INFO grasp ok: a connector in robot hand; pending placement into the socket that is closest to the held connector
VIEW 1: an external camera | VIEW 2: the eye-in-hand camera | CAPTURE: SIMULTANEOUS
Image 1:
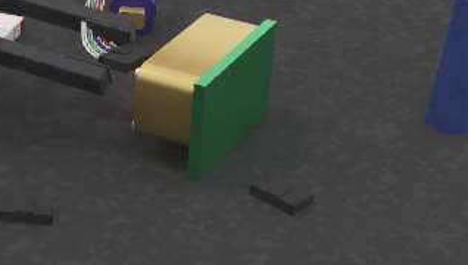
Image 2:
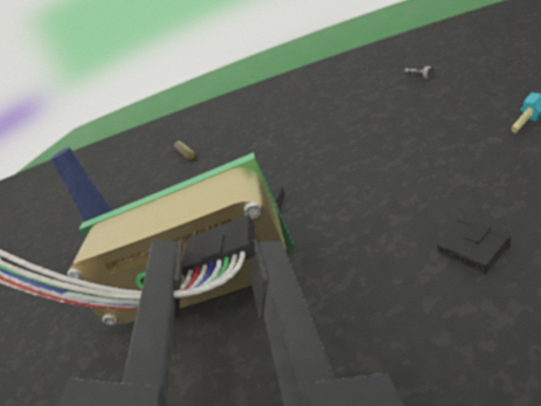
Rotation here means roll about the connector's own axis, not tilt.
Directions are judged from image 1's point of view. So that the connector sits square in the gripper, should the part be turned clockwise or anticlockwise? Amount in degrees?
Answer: Anticlockwise, 32°
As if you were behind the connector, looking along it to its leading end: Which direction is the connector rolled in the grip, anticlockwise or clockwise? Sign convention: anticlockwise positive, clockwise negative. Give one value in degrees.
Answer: 32
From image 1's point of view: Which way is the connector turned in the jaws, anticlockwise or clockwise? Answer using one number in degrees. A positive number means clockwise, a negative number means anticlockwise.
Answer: 32
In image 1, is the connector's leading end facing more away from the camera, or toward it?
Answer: Toward
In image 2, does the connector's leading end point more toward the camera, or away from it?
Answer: Away
